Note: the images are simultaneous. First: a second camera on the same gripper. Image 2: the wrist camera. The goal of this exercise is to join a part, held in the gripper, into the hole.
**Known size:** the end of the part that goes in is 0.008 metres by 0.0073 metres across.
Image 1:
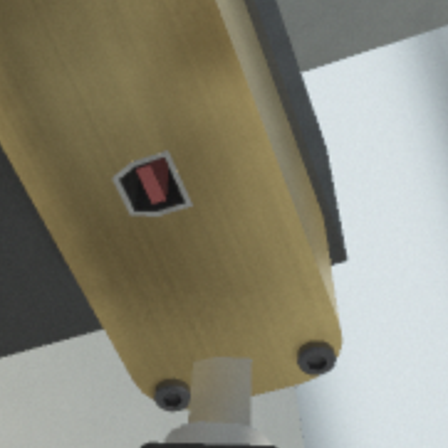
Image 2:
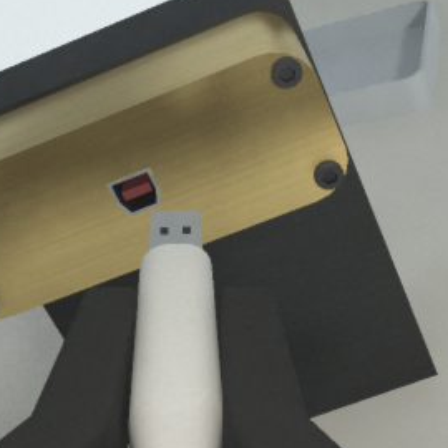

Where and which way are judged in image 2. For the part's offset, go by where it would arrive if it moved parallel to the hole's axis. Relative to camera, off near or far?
Near
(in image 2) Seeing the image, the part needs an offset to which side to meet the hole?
The left
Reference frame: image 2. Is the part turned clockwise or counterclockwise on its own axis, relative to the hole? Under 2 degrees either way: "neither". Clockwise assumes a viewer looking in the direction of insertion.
clockwise
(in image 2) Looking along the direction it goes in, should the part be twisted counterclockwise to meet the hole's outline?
Yes.
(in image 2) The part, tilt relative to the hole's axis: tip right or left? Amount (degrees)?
2 degrees left
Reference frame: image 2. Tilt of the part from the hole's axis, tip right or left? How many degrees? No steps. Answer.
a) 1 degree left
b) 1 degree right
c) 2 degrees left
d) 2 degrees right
c
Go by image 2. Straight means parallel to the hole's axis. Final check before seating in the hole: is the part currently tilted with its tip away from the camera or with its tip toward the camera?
It is tilted with its tip 2° toward the camera.
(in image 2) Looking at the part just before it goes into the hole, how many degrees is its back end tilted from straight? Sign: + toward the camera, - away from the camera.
-2°
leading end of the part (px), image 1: [221, 378]
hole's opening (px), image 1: [150, 187]
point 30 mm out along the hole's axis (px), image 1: [135, 317]
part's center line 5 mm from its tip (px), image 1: [219, 407]
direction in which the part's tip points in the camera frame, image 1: [0.06, -0.59, 0.81]
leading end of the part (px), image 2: [175, 228]
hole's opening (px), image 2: [136, 193]
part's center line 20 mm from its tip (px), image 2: [176, 315]
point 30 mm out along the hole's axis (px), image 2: [120, 284]
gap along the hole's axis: 29.8 mm
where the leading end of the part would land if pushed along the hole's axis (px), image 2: [180, 147]
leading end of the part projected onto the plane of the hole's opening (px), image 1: [221, 244]
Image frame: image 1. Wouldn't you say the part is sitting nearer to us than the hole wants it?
No
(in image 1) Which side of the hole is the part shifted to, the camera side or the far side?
The far side, 9.5 mm.
